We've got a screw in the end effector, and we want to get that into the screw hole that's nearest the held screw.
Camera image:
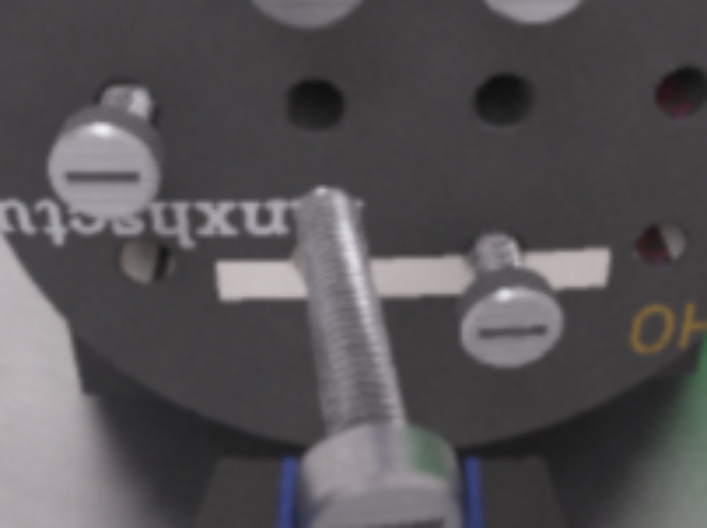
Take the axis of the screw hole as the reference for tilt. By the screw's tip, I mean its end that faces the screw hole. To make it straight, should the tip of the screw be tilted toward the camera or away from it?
The tip should be tilted 3° away from the camera.
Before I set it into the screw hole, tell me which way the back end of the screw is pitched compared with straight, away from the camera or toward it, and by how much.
Away from the camera by 3°
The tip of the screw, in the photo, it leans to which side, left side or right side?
left
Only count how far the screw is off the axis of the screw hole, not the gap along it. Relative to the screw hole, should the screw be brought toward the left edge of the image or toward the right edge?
It should be brought toward the left edge.
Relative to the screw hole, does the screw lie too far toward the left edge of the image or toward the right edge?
It lies too far toward the right edge.
